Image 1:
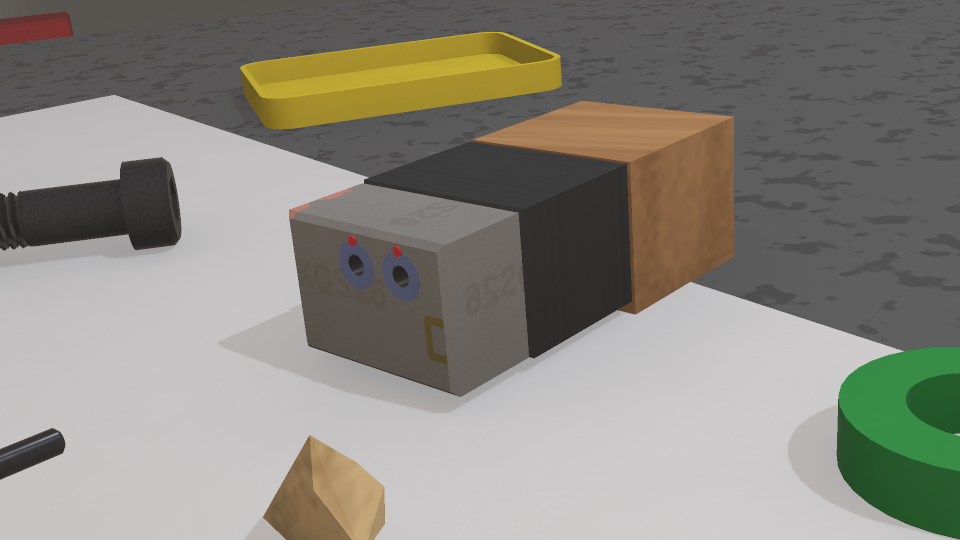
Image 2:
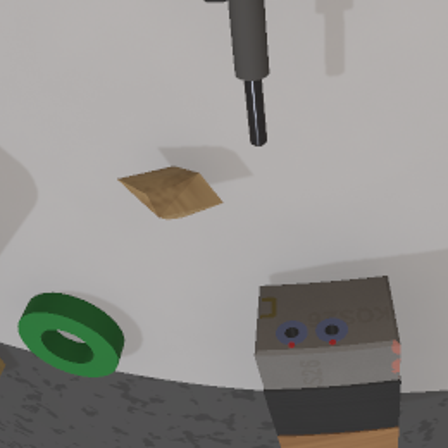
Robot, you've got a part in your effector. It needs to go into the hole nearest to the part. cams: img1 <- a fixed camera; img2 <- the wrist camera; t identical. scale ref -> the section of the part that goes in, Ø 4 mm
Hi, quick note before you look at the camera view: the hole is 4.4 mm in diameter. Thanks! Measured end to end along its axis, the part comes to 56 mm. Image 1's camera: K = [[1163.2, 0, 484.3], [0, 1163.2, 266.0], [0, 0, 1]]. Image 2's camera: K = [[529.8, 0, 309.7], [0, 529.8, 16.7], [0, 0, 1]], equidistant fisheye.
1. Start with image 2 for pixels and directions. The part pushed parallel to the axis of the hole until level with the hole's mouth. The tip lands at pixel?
(292, 329)
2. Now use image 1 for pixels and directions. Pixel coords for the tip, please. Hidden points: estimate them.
(60, 439)
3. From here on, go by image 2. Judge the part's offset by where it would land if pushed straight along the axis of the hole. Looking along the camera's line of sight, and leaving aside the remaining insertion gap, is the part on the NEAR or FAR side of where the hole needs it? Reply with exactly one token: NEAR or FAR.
FAR
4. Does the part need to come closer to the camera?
Yes.
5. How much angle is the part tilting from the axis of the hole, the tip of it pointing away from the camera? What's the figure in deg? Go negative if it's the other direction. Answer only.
1
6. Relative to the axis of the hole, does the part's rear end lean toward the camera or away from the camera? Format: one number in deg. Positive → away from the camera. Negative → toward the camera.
-1
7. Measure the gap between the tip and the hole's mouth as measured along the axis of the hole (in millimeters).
69.5 mm
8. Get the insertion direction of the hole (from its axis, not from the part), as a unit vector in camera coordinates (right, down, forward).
[0.09, 0.94, 0.32]
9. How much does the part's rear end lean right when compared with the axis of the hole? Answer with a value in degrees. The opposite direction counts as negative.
3
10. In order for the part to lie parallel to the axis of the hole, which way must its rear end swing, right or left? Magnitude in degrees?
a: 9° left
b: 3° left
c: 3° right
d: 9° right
b
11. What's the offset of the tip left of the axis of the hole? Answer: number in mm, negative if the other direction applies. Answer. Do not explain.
-0.3
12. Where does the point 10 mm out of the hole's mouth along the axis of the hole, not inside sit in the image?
(287, 312)
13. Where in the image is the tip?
(259, 143)
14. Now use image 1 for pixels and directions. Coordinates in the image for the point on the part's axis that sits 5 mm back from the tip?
(27, 453)
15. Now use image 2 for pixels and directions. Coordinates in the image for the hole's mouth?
(291, 332)
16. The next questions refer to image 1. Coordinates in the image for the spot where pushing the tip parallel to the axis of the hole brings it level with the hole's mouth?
(401, 283)
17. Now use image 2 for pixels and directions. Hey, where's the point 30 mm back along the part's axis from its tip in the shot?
(247, 21)
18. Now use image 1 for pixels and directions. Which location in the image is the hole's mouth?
(400, 276)
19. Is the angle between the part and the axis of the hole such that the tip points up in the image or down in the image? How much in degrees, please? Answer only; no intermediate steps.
down, 2°
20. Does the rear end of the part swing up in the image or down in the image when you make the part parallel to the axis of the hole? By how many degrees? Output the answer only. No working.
down, 2°
